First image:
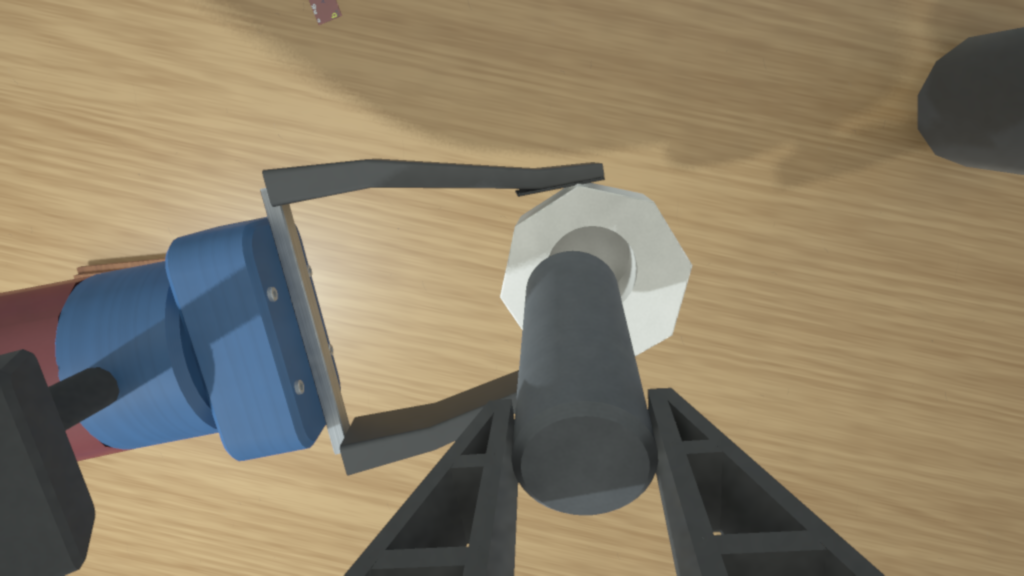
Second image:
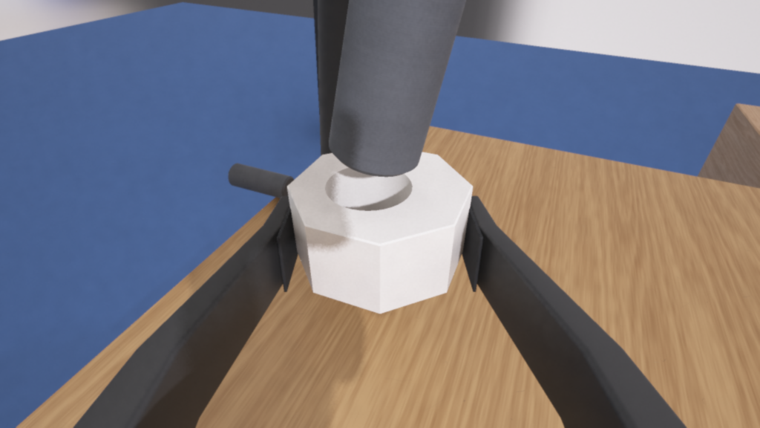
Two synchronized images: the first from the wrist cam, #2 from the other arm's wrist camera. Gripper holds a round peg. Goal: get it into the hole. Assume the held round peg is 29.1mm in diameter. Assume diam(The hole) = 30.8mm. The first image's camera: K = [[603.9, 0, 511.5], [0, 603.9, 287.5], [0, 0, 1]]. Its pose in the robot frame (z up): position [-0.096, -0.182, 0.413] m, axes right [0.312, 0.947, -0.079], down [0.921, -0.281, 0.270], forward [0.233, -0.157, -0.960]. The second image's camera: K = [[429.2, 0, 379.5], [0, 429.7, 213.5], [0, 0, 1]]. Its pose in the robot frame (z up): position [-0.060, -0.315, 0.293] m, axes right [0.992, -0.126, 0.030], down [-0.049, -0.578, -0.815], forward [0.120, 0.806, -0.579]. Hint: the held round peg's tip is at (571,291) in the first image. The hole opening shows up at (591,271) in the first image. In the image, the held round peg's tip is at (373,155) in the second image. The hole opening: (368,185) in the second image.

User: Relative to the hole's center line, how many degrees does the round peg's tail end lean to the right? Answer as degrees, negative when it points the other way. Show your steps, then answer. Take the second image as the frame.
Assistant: Tip at (373,155)
30 mm back along its center line: (393,61)
If it were straight, that would be at (372,58)
The difference has a component of 21.3 px to the right
At about 3.61 px/mm, that's 21.3 / 3.61 = 5.9 mm
Its tail end leans asin(5.9 / 30) = 11° that way, so its tip points to the left
Final answer: 11

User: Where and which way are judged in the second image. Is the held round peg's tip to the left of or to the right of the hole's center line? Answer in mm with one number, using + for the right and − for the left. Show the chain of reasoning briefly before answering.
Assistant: Tip at (373,155), hole at (368,185)
Gap along the axis ≈ 15.8 mm
Pushed straight in, it lands at (373,197)
Its miss has a component of 4.8 px to the right
Scale that way ≈ 2.89 px/mm
Offset = 4.8 / 2.89 = 1.7 mm
Final answer: 1.7

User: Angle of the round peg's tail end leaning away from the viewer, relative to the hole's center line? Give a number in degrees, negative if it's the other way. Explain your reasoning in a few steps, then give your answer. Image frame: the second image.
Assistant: If it were straight, the round peg would be seen about 62° from end-on
It's seen about 62° from end-on
Its tail end leans 62 - 62 = 0°
Final answer: 0

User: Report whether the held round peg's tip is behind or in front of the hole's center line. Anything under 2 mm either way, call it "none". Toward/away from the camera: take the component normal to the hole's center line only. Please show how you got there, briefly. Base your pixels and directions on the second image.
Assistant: The second image: tip at (373,155), hole at (368,185)
The first image: tip at (571,291), hole at (591,271)
Let g be the gap along the axis, d the offset away from the second image's camera, and s the offset to the right in the second image
s ≈ 1.6 mm
In the second image it looks 9.6 mm out along the axis: 0.85 g + 0.53 d = 9.6
In the first image it looks -7.3 mm across the axis (right is positive): 1.0 d - 0.01 s = -7.3
Solving: g = 15.8 mm, d = -7.3 mm
Final answer: In front
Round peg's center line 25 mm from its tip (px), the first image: (574,329)
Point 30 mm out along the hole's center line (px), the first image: (595,293)
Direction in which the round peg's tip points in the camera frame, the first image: [0.06, -0.43, 0.90]
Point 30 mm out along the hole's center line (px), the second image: (367,103)
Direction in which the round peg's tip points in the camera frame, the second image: [-0.20, 0.79, 0.58]
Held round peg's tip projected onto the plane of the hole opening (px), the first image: (571,279)

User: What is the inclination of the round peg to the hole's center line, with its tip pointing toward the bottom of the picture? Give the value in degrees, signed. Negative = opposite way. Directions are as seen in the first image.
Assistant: -11

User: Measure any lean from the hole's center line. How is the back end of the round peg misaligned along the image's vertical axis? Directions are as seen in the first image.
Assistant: Tilted down
